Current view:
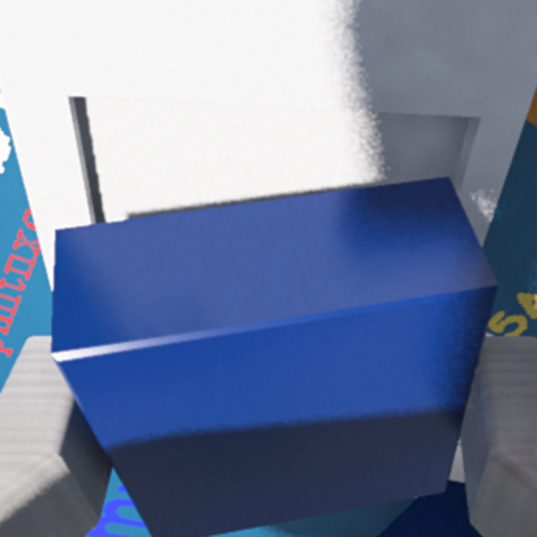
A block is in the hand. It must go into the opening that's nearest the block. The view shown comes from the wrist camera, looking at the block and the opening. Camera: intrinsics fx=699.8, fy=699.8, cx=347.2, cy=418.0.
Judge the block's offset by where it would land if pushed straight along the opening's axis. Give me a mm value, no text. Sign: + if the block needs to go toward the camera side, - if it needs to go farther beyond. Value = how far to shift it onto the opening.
6

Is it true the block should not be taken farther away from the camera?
Yes

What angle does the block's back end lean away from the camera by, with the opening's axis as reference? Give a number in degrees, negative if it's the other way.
4

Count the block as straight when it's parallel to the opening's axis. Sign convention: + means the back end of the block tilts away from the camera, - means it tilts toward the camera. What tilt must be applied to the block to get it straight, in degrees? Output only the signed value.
-4

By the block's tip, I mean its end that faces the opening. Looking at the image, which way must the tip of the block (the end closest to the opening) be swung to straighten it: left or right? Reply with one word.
right

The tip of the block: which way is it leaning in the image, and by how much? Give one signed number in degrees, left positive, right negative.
4°

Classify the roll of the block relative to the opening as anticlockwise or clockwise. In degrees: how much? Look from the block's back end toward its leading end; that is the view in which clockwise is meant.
8° anticlockwise

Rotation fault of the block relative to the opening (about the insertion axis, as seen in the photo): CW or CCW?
CCW
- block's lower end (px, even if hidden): (274, 329)
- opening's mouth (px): (275, 270)
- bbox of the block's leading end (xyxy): [60, 177, 443, 439]
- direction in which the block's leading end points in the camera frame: [-0.21, -0.81, 0.54]
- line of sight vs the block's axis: 49°
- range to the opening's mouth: 12.3 cm
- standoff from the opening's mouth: 8 mm
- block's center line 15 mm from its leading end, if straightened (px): (281, 396)
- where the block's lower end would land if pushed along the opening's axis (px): (270, 296)
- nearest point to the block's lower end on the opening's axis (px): (279, 303)
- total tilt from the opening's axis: 6°
